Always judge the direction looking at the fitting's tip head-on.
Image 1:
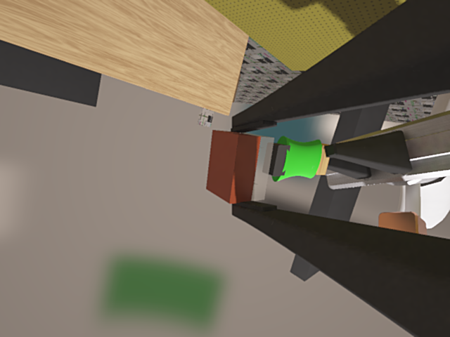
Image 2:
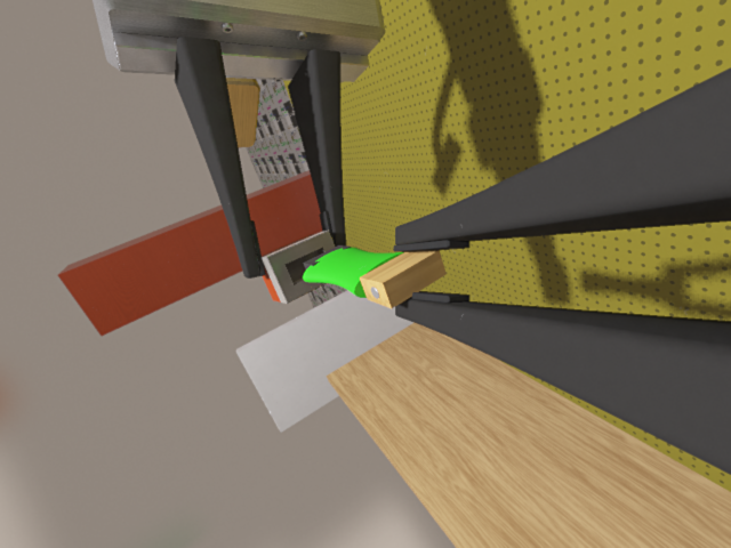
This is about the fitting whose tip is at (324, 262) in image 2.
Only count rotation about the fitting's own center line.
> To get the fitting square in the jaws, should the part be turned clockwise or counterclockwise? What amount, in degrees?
26° counterclockwise
